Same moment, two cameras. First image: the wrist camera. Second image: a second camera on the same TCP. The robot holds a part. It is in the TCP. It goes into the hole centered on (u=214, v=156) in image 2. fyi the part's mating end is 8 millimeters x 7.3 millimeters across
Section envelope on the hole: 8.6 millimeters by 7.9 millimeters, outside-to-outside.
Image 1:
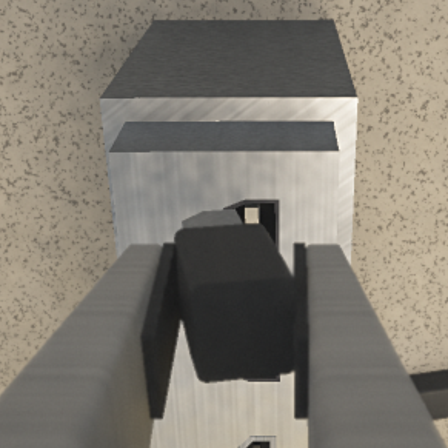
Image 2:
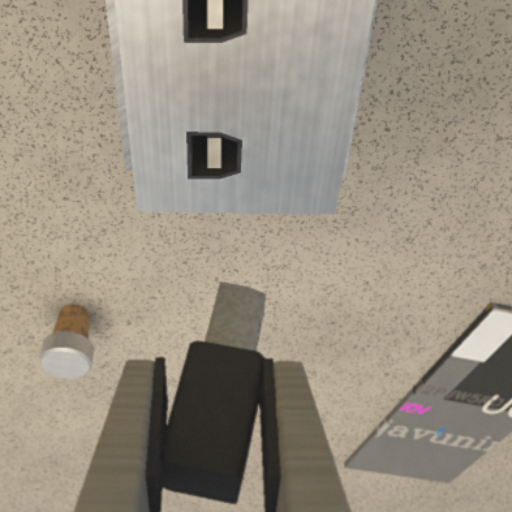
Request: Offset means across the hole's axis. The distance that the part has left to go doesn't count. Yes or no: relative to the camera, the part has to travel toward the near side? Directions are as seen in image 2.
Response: Yes

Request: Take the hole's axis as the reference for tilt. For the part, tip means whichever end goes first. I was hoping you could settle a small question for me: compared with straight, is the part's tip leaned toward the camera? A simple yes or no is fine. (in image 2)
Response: Yes

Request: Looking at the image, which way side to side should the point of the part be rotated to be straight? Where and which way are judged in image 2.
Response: Left

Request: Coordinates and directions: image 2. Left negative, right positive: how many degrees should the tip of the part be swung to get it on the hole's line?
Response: -12°

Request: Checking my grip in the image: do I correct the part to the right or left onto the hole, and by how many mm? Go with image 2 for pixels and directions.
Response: Left, 4.8 mm

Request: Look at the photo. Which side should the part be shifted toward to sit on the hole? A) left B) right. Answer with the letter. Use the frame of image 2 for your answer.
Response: A

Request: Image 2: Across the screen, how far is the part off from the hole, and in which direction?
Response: 4.8 mm to the right
